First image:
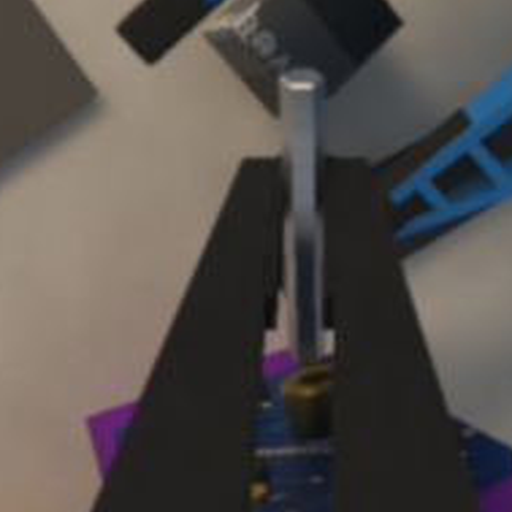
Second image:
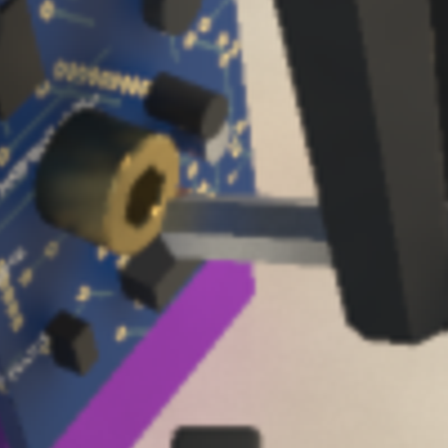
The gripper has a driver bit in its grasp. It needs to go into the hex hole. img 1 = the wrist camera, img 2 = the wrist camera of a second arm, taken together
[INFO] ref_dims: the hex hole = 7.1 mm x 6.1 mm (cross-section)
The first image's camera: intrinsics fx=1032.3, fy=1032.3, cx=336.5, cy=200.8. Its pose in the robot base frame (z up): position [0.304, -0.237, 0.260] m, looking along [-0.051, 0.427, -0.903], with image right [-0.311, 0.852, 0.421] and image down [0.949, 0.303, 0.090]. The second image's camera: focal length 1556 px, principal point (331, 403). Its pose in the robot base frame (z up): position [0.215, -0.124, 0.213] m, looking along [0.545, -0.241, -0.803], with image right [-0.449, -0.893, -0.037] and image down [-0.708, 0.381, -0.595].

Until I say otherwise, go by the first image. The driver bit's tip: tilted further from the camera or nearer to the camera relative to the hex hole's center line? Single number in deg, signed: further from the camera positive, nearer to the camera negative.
23
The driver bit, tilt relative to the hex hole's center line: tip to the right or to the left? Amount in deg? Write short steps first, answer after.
Tip at (307, 352)
50 mm back along its center line: (302, 99)
If it were straight, that would be at (247, 73)
The difference has a component of 46.0 px to the right
At about 6.31 px/mm, that's 46.0 / 6.31 = 7.3 mm
Its tail end leans asin(7.3 / 50) = 8° that way, so its tip points to the left
Answer: Left, 8 deg
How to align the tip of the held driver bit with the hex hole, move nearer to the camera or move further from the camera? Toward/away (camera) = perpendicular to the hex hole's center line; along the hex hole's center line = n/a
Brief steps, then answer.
The first image: tip at (307, 352), hex hole at (316, 377)
The second image: tip at (179, 224), hex hole at (145, 197)
Let g be the gap along the axis, d the offset away from the first image's camera, and s the offset to the right in the first image
s ≈ -0.6 mm
In the first image it looks 4.4 mm out along the axis: 0.94 g + 0.34 d = 4.4
In the second image it looks 1.2 mm across the axis (down is positive): 0.83 d + 0.56 s = 1.2
Solving: g = 4.0 mm, d = 1.9 mm
Answer: Nearer
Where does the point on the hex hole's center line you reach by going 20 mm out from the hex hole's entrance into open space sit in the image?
(292, 268)
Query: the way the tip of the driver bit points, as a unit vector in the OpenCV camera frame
[0.00, 0.84, 0.55]
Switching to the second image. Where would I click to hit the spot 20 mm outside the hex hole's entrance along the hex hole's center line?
(312, 268)
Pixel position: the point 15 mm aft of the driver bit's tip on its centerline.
(288, 230)
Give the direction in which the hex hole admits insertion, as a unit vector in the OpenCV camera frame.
[-0.86, -0.39, 0.33]
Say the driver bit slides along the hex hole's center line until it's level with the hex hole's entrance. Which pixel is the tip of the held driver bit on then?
(147, 210)
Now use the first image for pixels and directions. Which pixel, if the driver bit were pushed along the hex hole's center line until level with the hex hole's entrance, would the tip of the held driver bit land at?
(312, 374)
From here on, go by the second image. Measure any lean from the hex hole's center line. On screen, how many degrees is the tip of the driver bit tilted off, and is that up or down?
14°, down
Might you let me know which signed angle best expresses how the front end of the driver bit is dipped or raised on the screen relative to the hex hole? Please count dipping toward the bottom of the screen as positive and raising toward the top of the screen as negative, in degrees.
+14°
